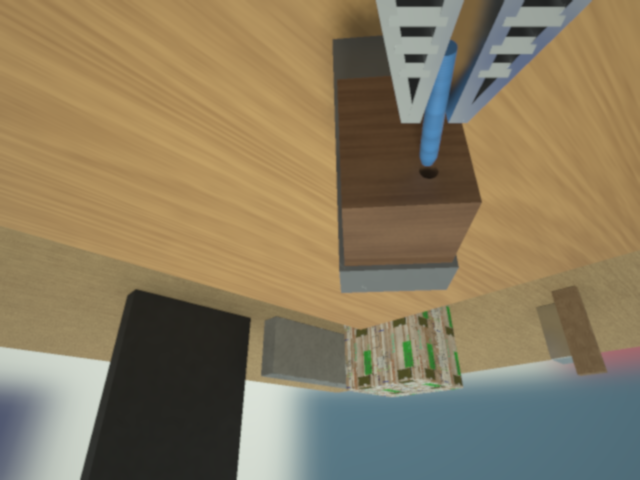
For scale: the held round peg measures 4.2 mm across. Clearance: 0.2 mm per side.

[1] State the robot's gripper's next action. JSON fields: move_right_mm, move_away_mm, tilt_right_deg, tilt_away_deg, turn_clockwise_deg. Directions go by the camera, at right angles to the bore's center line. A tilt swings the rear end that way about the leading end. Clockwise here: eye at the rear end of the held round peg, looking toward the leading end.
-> {"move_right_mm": 0.9, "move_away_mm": -2.8, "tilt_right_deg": 3, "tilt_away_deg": 6, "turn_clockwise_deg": 0}
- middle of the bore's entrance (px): (428, 171)
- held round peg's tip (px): (427, 161)
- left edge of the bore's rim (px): (419, 169)
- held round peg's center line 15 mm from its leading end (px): (433, 119)
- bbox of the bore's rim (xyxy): [419, 164, 438, 178]
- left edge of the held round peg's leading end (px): (421, 160)
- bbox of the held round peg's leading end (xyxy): [421, 156, 433, 166]
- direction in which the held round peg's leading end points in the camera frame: [0.16, 0.42, 0.90]
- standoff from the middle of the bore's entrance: 0 mm
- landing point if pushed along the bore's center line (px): (427, 162)
